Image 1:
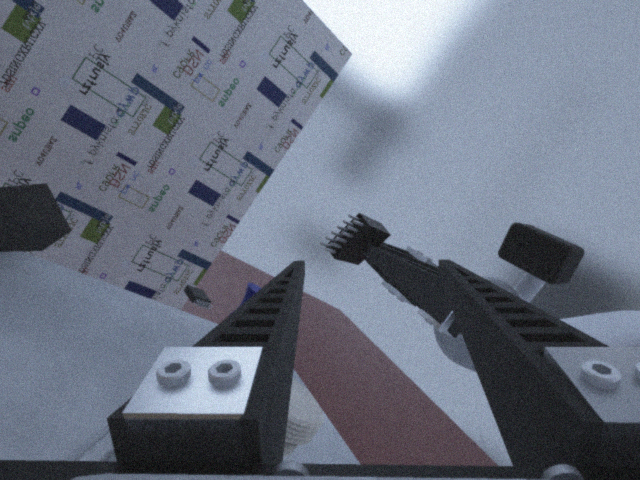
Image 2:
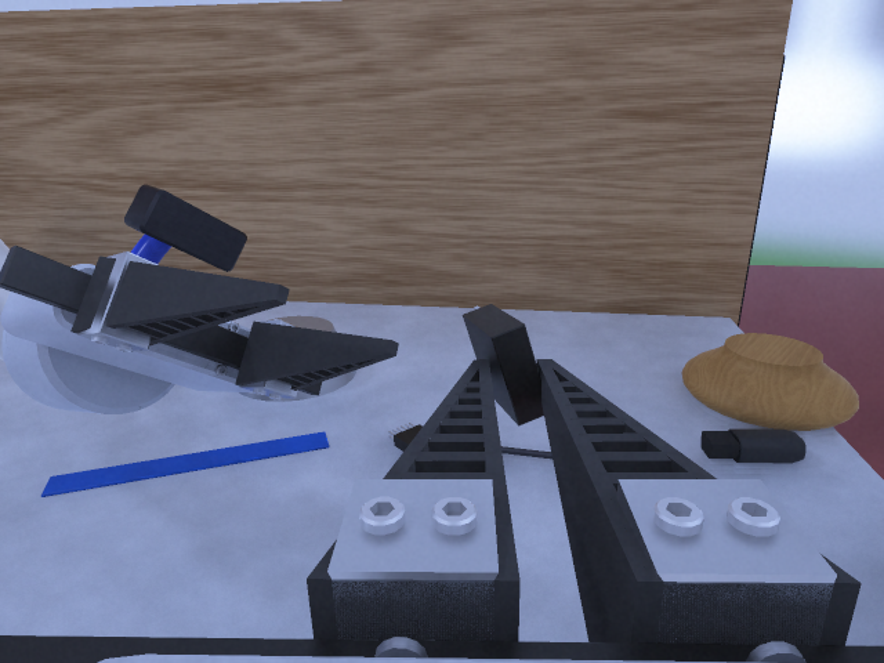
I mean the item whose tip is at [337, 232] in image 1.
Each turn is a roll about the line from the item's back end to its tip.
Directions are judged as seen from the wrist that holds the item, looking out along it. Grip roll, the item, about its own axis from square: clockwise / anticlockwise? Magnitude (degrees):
Anticlockwise, 17 degrees
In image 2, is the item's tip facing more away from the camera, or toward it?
Away
